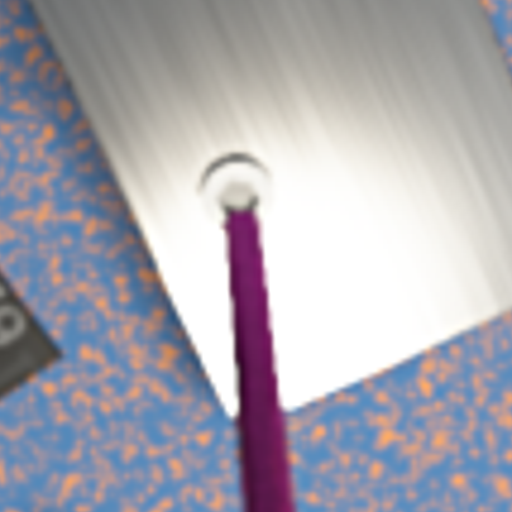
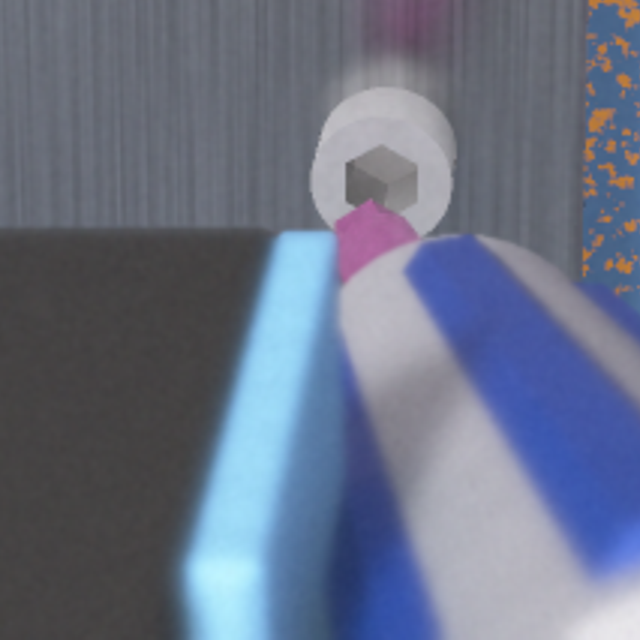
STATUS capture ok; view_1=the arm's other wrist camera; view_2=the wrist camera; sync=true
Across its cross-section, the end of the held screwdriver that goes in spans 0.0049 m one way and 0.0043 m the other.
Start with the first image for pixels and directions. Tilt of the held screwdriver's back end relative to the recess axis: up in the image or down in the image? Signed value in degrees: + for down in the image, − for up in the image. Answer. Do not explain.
20
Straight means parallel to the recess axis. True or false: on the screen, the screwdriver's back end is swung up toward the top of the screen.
False
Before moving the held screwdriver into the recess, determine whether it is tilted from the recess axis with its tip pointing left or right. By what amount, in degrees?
Left, 1°
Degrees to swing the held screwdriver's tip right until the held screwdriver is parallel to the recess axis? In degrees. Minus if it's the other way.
1
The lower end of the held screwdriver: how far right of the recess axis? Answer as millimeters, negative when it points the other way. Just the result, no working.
0
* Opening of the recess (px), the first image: [238, 199]
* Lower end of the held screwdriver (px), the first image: [242, 224]
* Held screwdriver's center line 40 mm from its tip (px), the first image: [264, 465]
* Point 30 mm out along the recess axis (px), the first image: [249, 267]
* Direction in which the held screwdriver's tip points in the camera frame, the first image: [-0.02, -0.60, 0.80]
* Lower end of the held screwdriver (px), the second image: [370, 240]
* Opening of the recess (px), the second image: [381, 183]
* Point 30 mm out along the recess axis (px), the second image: [336, 406]
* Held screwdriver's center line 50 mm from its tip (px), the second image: [433, 352]
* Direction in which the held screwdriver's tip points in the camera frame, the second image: [-0.14, 0.08, 0.99]
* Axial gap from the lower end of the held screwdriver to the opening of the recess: 10 mm
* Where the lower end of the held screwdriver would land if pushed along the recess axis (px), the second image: [383, 175]
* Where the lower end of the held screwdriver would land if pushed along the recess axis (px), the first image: [239, 204]
